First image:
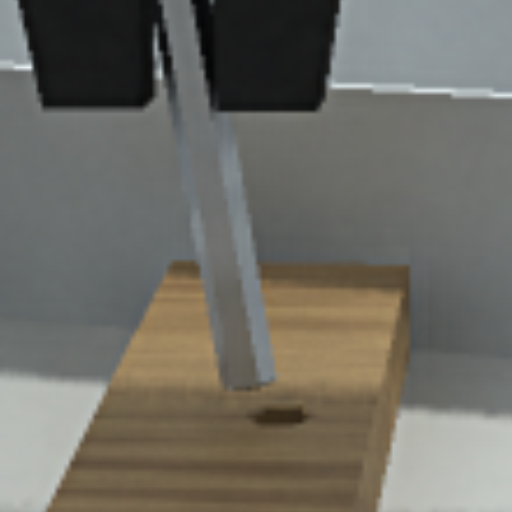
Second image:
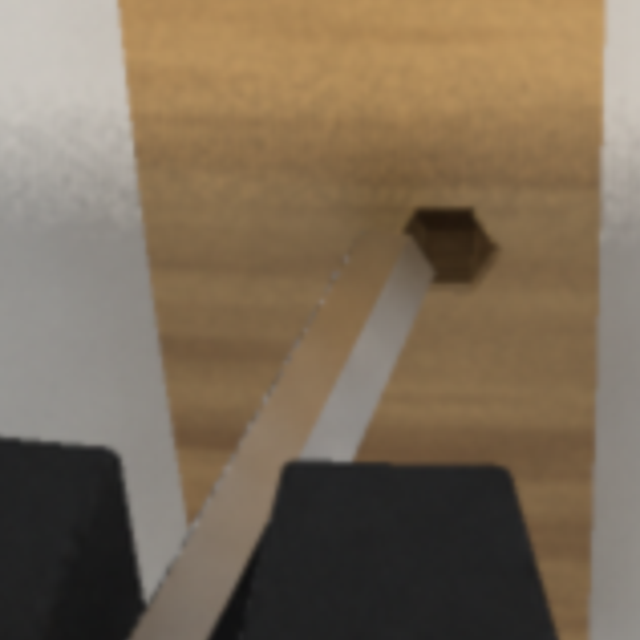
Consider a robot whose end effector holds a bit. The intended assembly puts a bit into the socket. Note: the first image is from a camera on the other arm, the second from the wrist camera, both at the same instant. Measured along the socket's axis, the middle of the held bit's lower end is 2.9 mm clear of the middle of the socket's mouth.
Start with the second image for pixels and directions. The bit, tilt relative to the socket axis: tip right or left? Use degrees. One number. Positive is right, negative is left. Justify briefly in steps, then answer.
Tip at x=389, y=265
30 mm back along its center line: x=227, y=584
If it were straight, that would be at x=332, y=625
The difference has a component of 108.8 px left
At about 23.17 px/mm, that's 108.8 / 23.17 = 4.7 mm
Its back end leans asin(4.7 / 30) = 9° that way, so its tip points right
Answer: +9

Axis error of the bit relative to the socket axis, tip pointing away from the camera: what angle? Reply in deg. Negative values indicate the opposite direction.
+2

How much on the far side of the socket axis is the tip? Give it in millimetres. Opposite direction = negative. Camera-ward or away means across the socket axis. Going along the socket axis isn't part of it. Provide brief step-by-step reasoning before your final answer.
The second image: tip at x=389, y=265, socket at x=443, y=250
The first image: tip at x=249, y=385, socket at x=280, y=415
Let g be the gap along the axis, d the offset away from the second image's camera, and s the offset to the right in the second image
s ≈ -3.2 mm
In the second image it looks 1.3 mm out along the axis: 0.54 g + 0.84 d + 0.03 s = 1.3
In the first image it looks 3.1 mm out along the axis: 0.95 g - 0.3 d - 0.08 s = 3.1
Solving: g = 2.9 mm, d = -0.2 mm
Answer: -0.2

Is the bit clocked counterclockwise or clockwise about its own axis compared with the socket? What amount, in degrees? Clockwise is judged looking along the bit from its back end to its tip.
0°

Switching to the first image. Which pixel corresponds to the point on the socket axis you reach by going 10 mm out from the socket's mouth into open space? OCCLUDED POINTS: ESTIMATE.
x=277, y=318

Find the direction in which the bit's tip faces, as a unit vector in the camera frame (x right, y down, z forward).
[0.14, 0.89, 0.42]

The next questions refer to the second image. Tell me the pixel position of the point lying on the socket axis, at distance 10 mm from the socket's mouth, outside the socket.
x=434, y=343

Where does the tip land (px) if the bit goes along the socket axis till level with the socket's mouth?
x=393, y=240

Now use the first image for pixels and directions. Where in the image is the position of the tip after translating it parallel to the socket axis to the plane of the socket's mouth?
x=250, y=412
